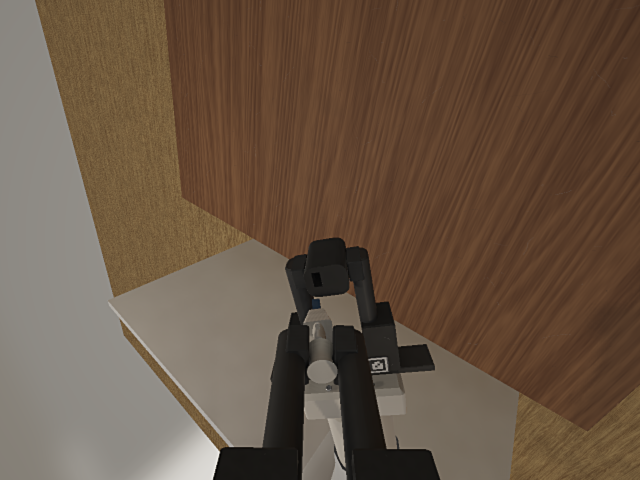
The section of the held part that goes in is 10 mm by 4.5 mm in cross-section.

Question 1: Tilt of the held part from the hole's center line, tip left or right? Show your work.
Tip at (316, 305)
30 mm back along its center line: (320, 344)
If it were straight, that would be at (313, 344)
The difference has a component of 6.9 px right
At about 2.04 px/mm, that's 6.9 / 2.04 = 3.4 mm
Its back end leans asin(3.4 / 30) = 7° that way, so its tip points left
=> Left

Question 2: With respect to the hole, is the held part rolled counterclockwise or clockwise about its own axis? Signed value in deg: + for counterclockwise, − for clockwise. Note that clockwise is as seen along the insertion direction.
-4

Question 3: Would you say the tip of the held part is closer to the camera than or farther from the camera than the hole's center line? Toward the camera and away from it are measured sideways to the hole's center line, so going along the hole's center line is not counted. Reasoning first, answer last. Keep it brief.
Tip at (316, 305), hole at (316, 279)
Gap along the axis ≈ 24.3 mm
Pushed straight in, it lands at (318, 281)
Its miss has a component of 1.5 px farther from the camera
Scale that way ≈ 1.26 px/mm
Offset = 1.5 / 1.26 = 1.2 mm
=> Farther

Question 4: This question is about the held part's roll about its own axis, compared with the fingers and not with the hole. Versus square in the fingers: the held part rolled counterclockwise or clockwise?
Counterclockwise

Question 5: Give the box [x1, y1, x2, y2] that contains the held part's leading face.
[312, 298, 321, 312]

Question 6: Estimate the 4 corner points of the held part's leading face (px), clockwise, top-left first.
(312, 299), (319, 298), (321, 311), (314, 312)

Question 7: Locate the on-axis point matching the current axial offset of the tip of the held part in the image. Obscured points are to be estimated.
(314, 303)
